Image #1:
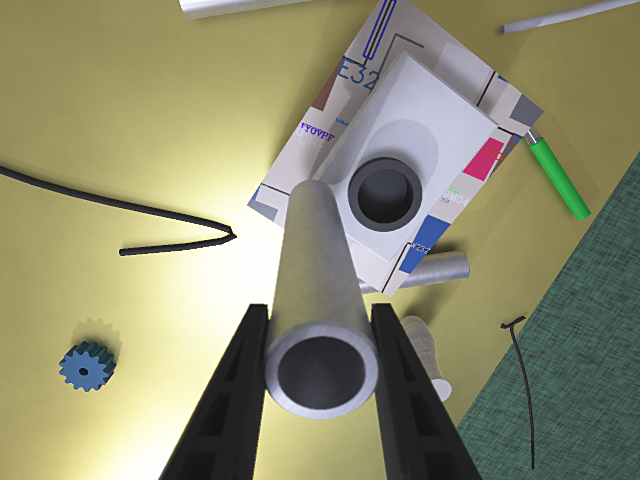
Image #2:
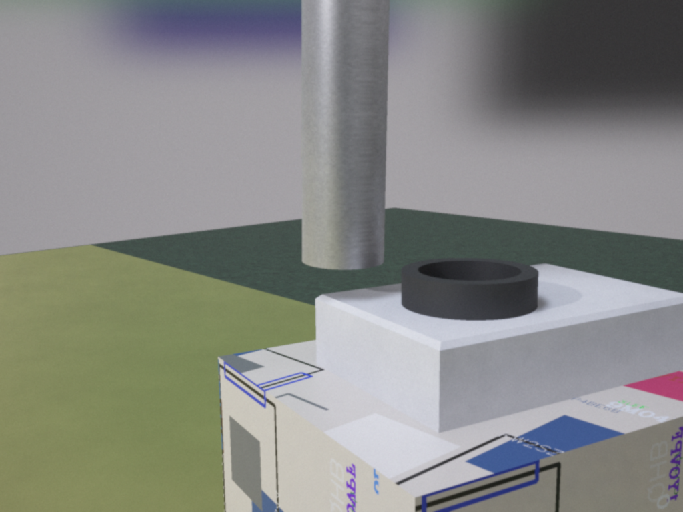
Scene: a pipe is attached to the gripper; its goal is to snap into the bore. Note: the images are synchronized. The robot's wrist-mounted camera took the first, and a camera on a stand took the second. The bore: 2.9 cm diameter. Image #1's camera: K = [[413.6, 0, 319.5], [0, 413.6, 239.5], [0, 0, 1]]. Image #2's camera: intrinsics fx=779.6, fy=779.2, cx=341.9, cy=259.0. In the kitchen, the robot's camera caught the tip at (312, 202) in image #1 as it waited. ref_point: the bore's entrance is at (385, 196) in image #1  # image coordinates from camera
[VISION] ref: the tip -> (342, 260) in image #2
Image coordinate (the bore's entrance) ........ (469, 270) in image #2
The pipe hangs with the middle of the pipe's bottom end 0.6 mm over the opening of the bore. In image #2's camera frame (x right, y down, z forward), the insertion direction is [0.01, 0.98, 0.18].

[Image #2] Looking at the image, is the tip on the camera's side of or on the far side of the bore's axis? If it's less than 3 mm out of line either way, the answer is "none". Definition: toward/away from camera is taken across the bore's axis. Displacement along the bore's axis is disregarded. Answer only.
Far side

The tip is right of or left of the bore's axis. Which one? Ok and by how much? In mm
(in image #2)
Left, 36.7 mm

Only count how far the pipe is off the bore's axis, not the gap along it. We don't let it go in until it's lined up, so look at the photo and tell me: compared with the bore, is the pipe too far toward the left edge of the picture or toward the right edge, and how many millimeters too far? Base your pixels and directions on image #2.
Toward the left edge, 36.7 mm

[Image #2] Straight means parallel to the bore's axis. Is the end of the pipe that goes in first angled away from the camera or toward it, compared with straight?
away

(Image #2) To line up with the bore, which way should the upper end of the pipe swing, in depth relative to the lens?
Away from the lens

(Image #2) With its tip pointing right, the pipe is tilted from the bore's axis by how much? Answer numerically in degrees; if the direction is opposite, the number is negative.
-1

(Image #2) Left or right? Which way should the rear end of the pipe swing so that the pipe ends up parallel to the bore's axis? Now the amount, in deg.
Left, 1 degree

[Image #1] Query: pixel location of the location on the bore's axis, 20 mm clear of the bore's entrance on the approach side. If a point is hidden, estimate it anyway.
(391, 206)

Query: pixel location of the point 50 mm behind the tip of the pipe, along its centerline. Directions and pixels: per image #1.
(313, 234)

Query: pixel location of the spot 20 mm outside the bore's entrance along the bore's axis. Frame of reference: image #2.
(470, 199)

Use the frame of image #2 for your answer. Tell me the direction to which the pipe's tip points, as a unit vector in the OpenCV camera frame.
[-0.01, 0.98, 0.21]

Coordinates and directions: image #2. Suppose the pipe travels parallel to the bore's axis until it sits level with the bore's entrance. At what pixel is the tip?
(342, 262)

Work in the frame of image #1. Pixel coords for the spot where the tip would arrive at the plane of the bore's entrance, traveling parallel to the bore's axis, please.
(312, 202)

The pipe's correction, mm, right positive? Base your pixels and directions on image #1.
38.1 mm

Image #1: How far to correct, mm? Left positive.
-38.1 mm
